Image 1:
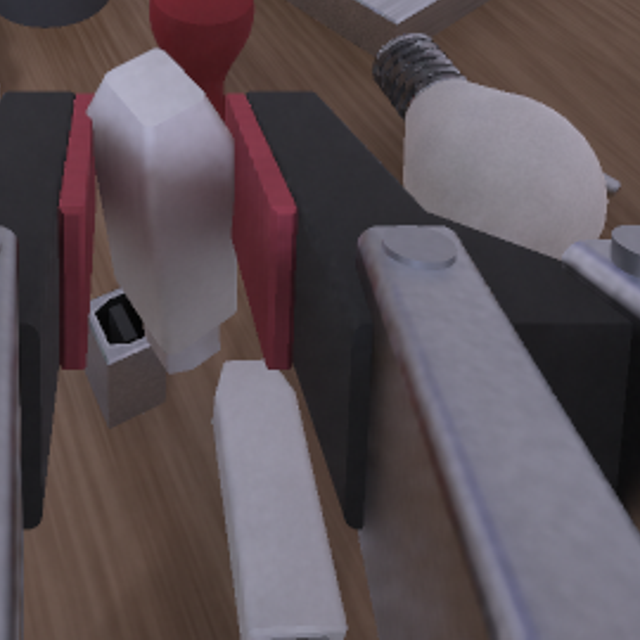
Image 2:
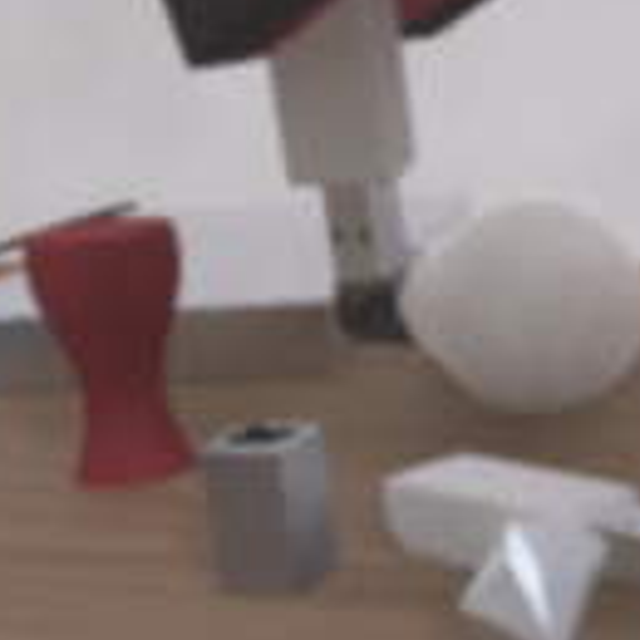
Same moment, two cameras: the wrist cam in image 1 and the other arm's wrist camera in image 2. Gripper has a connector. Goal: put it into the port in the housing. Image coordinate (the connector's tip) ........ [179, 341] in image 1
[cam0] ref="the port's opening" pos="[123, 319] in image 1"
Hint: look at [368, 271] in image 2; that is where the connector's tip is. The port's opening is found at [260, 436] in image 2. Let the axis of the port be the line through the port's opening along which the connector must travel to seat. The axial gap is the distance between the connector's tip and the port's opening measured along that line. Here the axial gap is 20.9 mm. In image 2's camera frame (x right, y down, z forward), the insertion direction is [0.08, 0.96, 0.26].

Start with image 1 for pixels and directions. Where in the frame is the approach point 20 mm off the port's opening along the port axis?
[122, 240]
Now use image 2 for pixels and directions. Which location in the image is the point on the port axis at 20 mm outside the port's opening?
[239, 281]
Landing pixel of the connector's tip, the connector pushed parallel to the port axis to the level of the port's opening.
[389, 438]
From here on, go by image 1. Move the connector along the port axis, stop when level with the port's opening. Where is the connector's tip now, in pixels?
[175, 424]
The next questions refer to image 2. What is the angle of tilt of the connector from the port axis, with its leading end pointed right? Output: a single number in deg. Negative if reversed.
2
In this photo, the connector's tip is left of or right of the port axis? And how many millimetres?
15.5 mm right
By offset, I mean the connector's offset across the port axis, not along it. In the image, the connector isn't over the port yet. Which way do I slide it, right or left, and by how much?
Left, 15.5 mm
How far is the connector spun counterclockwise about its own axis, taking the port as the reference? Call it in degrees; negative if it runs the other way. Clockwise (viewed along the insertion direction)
7
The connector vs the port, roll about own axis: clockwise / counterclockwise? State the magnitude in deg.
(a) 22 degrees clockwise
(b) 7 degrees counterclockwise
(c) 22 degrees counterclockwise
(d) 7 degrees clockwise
b
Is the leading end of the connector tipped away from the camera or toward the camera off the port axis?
away
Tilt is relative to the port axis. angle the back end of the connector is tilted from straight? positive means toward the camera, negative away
+6°
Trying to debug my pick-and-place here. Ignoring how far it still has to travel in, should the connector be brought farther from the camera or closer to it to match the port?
Farther
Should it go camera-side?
No.
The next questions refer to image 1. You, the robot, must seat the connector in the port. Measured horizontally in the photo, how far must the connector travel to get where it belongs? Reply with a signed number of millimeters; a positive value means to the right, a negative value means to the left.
-8.4 mm
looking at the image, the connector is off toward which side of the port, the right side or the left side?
the right side
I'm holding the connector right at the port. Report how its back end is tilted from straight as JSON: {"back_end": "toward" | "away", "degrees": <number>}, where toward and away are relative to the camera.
{"back_end": "toward", "degrees": 4}
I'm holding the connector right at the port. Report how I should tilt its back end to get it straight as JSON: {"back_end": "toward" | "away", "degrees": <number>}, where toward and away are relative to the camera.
{"back_end": "away", "degrees": 4}
